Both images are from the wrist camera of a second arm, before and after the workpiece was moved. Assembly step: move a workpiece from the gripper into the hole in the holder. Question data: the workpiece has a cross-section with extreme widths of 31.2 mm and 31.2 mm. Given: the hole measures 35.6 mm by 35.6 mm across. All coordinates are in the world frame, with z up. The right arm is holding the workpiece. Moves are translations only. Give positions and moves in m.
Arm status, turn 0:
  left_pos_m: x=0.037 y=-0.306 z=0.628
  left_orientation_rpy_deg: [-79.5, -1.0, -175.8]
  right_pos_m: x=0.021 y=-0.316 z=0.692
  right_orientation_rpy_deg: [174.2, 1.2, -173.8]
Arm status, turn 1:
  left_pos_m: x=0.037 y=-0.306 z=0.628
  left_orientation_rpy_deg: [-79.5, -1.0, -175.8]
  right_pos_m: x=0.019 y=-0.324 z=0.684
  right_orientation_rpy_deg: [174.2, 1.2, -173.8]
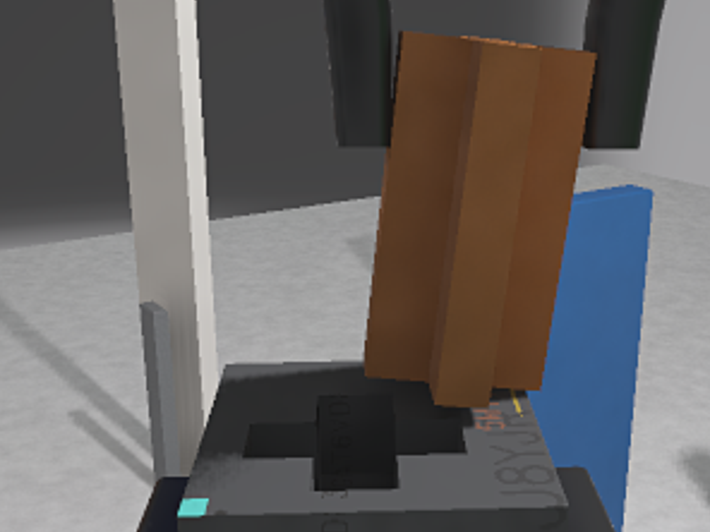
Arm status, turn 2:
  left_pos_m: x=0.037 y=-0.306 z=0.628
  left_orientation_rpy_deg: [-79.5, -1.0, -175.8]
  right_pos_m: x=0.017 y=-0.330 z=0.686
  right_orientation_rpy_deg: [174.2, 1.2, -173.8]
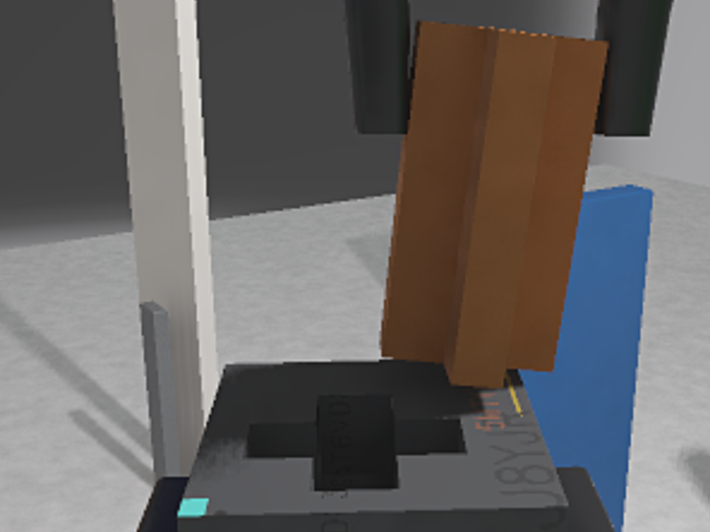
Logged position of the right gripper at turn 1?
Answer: x=0.019 y=-0.324 z=0.684
